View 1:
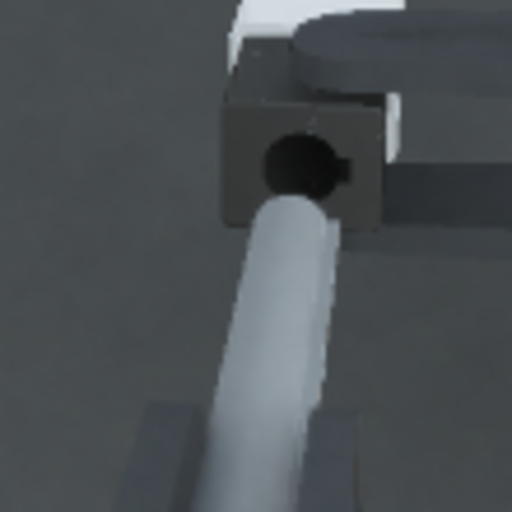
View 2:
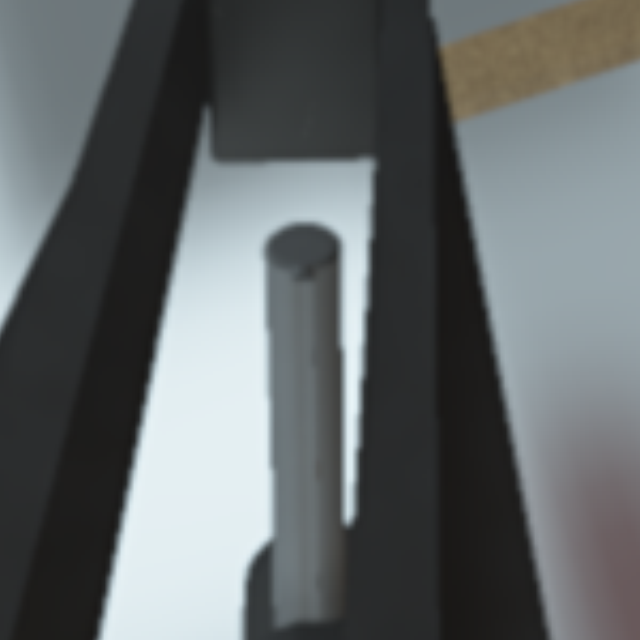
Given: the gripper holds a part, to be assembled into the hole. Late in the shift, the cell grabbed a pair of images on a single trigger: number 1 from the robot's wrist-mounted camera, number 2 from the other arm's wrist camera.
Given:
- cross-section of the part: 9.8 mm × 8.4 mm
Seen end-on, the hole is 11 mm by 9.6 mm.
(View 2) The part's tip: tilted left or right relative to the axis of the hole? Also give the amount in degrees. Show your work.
Tip at (303, 242)
50 mm back along its center line: (310, 606)
If it were straight, that would be at (310, 606)
The difference has a component of 0.0 px right
At about 8.7 px/mm, that's 0.0 / 8.7 = 0.0 mm
Its tail end leans asin(0.0 / 50) = 0° that way
Final answer: 0 degrees
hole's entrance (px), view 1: (301, 169)
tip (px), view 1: (291, 226)
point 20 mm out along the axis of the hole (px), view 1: (288, 241)
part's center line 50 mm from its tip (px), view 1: (247, 469)
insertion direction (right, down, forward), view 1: [0.01, -0.40, 0.92]
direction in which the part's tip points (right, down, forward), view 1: [0.01, -0.40, 0.92]
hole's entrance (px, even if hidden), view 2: (300, 109)
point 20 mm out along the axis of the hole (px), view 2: (303, 272)
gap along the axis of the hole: 16.2 mm
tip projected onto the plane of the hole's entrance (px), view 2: (300, 109)
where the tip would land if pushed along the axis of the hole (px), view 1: (301, 169)
